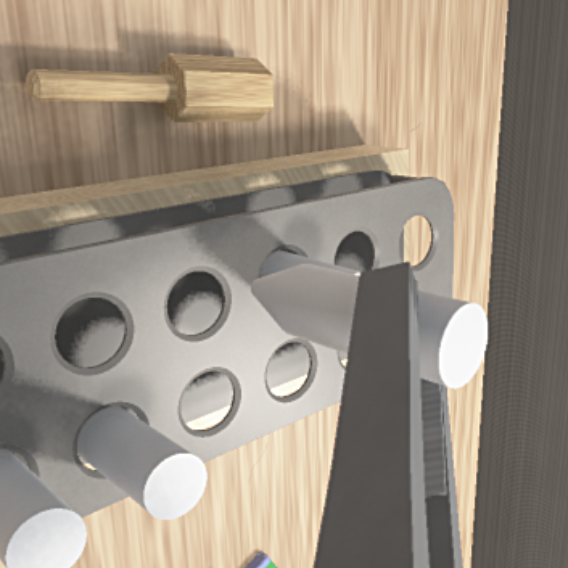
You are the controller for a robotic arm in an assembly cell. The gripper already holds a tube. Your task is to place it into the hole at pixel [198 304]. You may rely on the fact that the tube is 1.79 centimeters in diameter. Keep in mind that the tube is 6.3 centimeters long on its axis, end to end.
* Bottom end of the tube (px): x=257, y=287
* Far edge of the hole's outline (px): x=224, y=313
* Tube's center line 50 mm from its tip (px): x=413, y=331
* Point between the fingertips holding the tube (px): x=404, y=320
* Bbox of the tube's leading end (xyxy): [250, 278, 263, 295]
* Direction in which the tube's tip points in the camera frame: [-0.77, -0.23, 0.60]
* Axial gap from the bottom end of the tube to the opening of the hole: 36 mm
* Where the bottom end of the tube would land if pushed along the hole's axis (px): x=182, y=262
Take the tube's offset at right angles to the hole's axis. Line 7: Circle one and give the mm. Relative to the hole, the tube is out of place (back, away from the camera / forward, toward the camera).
Forward, toward the camera, 10 mm
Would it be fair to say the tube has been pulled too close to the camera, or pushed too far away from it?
pulled
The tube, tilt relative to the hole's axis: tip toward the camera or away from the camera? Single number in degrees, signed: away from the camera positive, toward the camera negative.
-5
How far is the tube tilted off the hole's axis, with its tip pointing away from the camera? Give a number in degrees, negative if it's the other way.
-5
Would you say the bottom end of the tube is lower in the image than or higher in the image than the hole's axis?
Higher
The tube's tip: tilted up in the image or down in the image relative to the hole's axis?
Down
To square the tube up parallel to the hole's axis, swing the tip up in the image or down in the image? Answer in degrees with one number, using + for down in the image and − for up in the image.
-2
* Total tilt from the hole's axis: 5°
